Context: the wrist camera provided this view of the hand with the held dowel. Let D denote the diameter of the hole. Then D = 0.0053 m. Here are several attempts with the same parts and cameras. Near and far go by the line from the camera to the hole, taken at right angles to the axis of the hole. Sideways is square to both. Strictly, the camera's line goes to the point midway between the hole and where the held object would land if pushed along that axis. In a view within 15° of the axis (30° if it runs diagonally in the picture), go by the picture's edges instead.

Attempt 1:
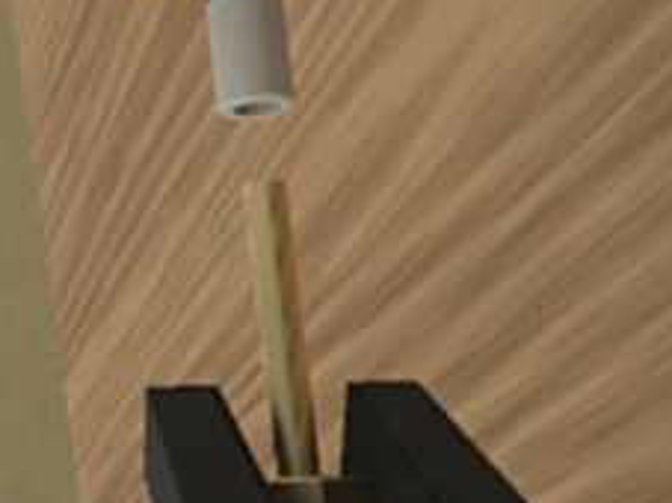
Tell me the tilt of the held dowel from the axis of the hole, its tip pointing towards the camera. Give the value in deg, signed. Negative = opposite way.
0
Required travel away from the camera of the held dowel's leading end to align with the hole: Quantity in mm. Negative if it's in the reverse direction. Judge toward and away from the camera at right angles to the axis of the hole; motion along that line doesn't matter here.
0.0
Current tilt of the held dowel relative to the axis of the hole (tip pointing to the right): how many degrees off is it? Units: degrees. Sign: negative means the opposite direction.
0
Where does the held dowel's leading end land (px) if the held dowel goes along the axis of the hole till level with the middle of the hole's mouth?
(256, 109)

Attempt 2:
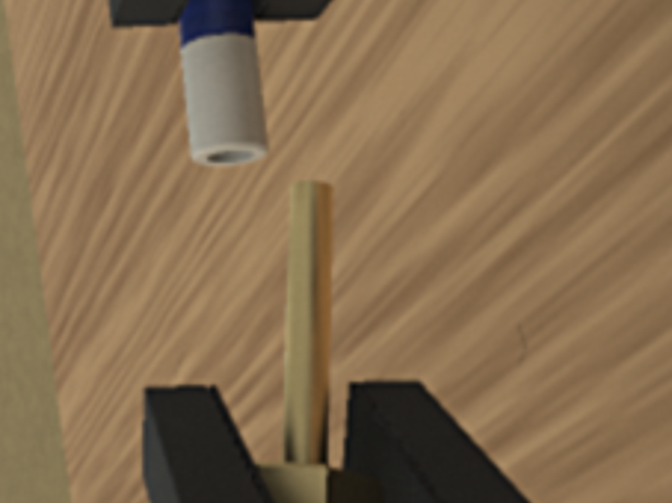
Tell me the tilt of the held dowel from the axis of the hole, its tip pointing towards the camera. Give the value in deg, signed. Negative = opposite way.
-7
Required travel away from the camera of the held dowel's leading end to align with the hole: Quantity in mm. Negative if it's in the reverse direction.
-3.0
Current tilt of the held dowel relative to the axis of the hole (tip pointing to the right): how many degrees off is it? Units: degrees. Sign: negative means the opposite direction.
8
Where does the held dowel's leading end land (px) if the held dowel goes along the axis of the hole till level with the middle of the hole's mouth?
(307, 155)

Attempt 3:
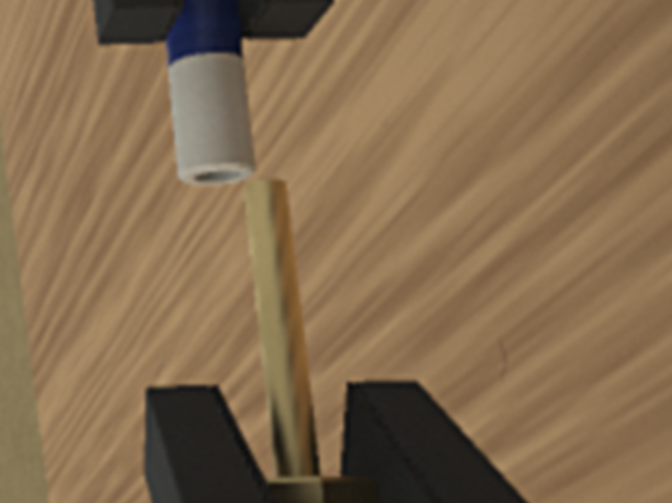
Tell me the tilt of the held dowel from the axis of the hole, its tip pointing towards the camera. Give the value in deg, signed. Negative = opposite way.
0
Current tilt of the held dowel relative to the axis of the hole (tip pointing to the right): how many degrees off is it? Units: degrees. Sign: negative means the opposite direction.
0
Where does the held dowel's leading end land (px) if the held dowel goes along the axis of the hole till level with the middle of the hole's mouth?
(263, 173)

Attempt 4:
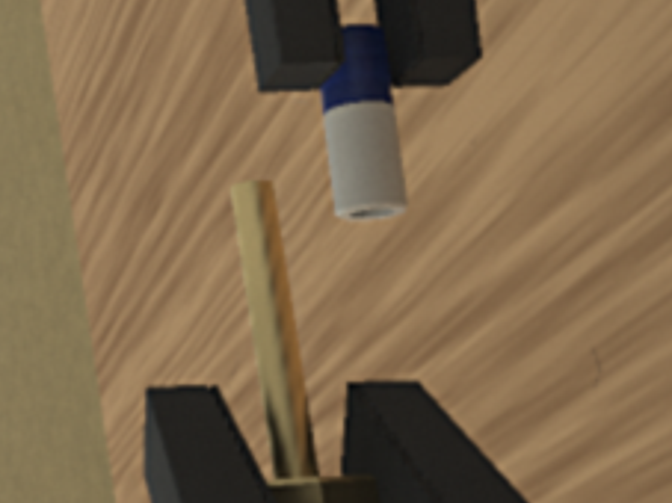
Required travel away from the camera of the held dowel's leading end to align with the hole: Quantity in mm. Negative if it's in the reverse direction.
23.8
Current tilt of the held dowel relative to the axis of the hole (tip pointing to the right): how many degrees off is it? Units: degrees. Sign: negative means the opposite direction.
-2
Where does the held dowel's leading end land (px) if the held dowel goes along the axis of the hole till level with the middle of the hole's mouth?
(251, 181)
